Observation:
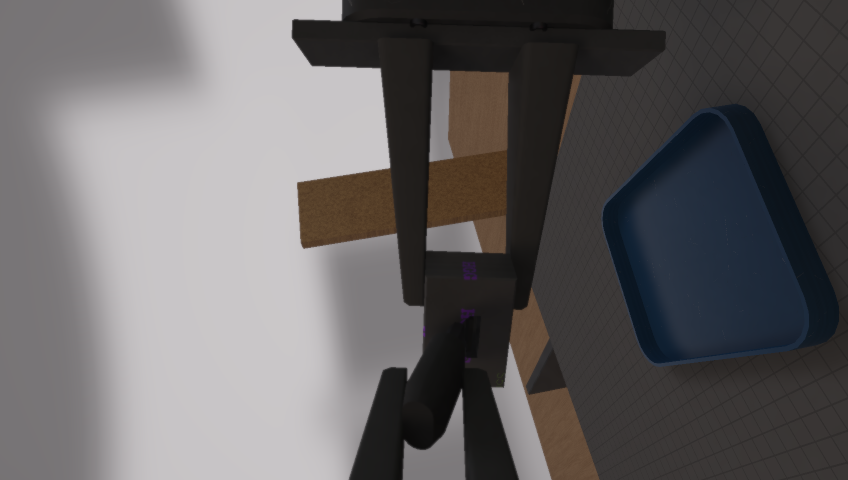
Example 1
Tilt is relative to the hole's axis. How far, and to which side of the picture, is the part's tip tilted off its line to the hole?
17° to the right

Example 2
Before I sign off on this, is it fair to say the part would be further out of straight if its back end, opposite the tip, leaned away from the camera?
No

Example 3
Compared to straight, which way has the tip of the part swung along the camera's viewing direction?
Away from the camera

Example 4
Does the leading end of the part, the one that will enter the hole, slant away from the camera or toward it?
away

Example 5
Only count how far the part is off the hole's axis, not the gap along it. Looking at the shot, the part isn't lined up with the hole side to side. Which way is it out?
Left

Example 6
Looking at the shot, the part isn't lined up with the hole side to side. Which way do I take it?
Right

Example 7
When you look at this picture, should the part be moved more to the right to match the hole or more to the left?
right
